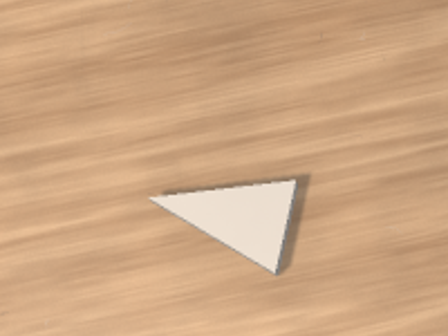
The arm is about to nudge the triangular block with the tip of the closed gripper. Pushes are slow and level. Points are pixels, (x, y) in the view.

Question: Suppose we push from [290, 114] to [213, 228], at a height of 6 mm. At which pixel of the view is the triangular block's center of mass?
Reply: [241, 219]

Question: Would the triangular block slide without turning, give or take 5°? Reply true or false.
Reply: false
